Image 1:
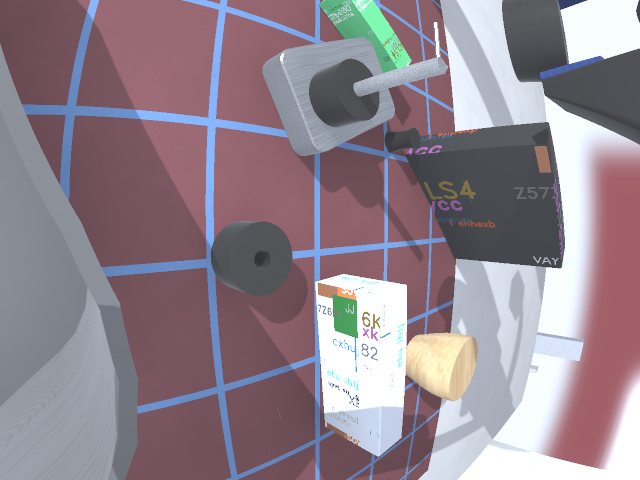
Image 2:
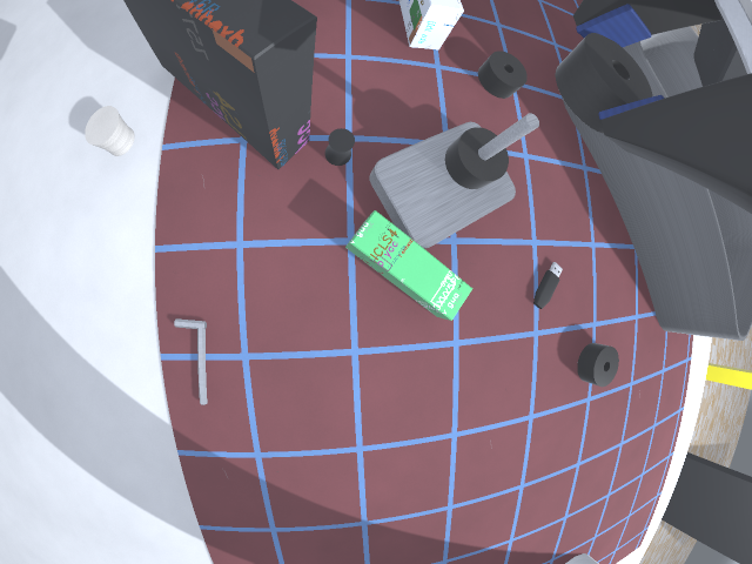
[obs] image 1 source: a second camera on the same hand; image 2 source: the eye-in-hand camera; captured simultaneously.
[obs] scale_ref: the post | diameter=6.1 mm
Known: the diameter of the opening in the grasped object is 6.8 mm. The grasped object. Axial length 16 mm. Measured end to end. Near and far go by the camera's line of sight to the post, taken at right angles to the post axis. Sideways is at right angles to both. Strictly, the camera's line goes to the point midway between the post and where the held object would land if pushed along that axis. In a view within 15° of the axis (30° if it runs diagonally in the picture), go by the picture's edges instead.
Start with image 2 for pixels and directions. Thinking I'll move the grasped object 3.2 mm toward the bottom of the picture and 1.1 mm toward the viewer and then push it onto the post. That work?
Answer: No. That move goes the wrong way. Tilt the grasped object's rear end 6.7 degrees toward the bottom of the picture, pivoting on its leading end. Shift the grasped object 3.2 mm toward the top of the picture and 1.1 mm toward the viewer. Then guide it straight on.

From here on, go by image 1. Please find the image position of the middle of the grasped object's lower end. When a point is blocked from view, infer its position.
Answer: [514, 39]

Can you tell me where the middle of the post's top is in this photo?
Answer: [442, 65]

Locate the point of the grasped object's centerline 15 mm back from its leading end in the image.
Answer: [561, 37]

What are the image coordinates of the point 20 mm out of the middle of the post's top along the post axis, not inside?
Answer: [496, 52]

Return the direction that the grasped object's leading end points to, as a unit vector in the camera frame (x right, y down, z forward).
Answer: [-0.71, -0.15, 0.69]

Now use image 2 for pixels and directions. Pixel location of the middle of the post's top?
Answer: [532, 120]

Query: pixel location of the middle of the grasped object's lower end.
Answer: [589, 96]

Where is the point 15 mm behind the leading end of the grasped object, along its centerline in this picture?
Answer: [619, 71]

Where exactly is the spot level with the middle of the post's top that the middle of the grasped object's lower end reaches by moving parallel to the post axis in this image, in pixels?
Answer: [539, 126]

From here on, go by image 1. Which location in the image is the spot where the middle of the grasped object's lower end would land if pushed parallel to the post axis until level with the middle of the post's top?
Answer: [437, 57]
